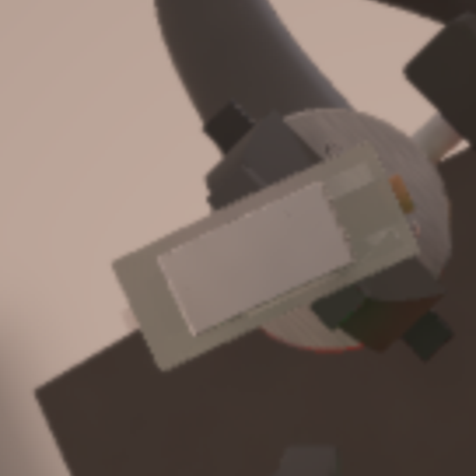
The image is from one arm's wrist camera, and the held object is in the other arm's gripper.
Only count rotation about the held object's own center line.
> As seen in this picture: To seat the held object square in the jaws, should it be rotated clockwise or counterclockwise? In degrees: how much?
19 deg counterclockwise
